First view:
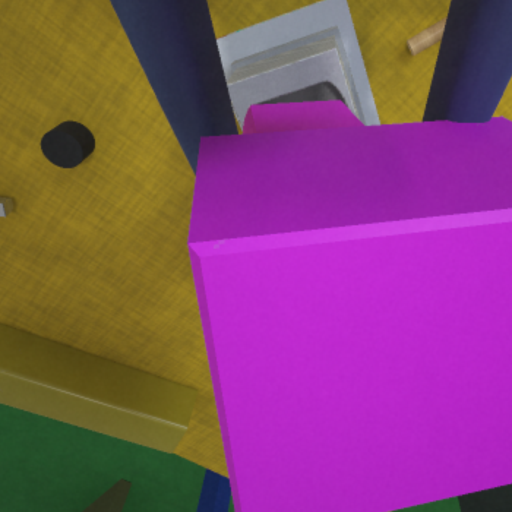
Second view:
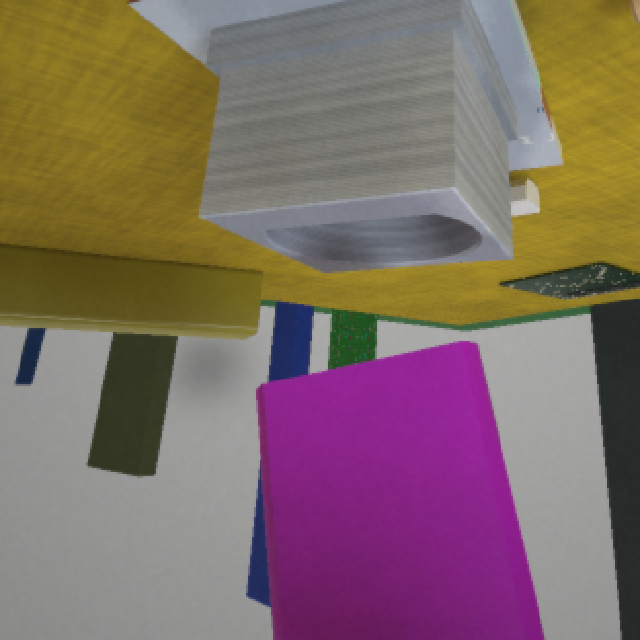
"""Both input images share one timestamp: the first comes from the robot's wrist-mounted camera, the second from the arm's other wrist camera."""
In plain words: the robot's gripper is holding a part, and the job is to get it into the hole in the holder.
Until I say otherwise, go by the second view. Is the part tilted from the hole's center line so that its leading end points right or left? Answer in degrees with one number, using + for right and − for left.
-11
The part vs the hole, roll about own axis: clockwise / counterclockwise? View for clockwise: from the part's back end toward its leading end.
clockwise
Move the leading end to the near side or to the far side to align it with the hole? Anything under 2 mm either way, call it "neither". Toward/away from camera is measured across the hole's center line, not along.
far side
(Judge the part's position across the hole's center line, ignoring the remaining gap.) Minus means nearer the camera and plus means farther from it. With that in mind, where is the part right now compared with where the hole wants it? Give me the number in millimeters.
-4.5 mm
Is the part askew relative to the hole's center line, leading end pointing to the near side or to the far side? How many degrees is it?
4° to the far side
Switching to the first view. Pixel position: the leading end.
(297, 133)
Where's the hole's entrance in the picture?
(299, 122)
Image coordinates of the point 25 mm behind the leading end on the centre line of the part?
(310, 159)
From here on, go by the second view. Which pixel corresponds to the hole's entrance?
(374, 241)
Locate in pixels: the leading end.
(370, 370)
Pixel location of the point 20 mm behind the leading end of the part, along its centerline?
(391, 508)
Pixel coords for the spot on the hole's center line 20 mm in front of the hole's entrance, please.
(369, 354)
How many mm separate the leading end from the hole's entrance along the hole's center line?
22.9 mm
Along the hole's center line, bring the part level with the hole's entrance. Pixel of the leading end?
(376, 234)
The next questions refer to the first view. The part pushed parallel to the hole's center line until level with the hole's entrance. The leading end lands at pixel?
(300, 111)
